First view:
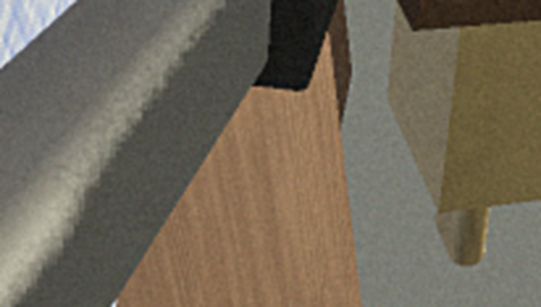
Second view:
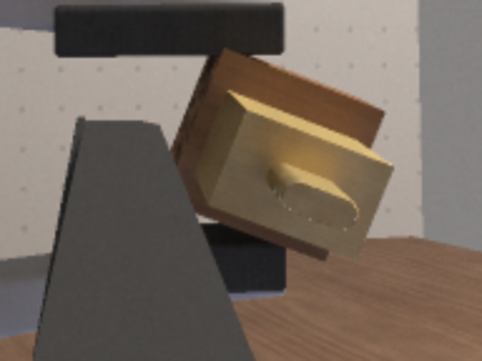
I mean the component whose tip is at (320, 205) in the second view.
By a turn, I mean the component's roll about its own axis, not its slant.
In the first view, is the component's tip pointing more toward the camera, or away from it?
Away
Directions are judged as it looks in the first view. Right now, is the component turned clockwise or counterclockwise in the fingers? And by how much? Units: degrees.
Counterclockwise, 22 deg
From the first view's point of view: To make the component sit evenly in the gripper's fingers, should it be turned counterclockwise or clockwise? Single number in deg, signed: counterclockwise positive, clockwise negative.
-22
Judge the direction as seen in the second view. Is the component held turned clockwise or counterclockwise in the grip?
Clockwise
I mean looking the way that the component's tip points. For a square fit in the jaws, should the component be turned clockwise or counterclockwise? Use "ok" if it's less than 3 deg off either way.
Clockwise
